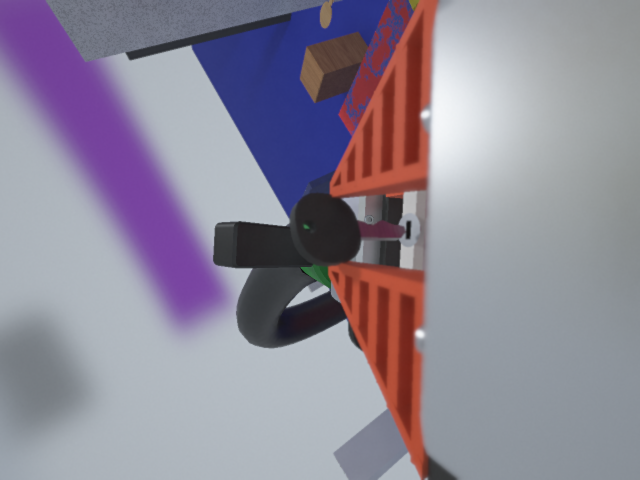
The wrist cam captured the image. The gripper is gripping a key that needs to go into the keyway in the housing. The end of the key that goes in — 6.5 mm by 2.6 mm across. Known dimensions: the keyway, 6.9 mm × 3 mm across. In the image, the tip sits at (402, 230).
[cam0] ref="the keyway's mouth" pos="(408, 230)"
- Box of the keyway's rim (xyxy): [405, 220, 411, 239]
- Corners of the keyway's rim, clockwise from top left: (406, 220), (411, 220), (410, 239), (405, 239)
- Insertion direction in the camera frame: [0.93, 0.04, 0.37]
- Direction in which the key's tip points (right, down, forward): [0.85, 0.00, 0.52]
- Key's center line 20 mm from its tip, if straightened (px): (352, 227)
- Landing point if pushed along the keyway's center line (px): (412, 230)
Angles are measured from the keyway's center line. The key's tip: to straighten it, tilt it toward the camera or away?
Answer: Toward, by 10°.
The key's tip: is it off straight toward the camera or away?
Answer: Away, by 10°.
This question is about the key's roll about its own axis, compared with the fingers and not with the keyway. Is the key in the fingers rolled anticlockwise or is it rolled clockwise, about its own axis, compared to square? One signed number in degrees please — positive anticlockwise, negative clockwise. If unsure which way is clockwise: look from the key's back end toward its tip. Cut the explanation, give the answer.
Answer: 22
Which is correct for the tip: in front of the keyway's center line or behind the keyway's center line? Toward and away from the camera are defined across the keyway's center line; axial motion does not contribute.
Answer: In front
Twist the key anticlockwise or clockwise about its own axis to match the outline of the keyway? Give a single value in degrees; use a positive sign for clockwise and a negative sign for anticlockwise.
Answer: 22
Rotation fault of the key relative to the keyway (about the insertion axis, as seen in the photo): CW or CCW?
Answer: CCW
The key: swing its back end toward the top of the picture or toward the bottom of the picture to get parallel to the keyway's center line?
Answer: Up
